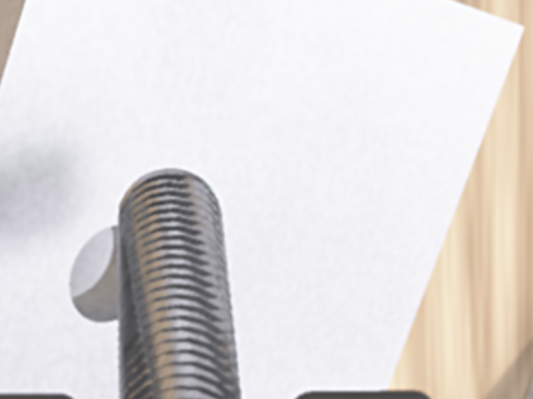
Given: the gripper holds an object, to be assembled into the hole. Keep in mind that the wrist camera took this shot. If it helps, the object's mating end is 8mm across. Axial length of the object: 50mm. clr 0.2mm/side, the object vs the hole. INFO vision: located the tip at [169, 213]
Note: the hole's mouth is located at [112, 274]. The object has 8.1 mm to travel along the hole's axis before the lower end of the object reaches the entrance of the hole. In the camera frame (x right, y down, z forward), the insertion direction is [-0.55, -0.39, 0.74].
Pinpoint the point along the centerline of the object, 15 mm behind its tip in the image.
[174, 306]

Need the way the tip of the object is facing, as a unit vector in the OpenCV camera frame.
[0.02, -0.55, 0.84]

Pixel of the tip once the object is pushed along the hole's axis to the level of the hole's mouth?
[109, 183]

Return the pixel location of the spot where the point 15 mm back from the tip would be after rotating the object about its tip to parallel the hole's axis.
[295, 276]

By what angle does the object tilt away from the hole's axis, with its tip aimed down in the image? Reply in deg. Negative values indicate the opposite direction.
-23

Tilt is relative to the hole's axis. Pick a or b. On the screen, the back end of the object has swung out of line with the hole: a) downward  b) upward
a

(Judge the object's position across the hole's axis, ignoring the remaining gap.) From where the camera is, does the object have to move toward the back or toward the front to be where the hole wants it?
back

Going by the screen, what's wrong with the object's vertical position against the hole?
It's high

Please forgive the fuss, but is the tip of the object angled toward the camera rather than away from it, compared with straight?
No
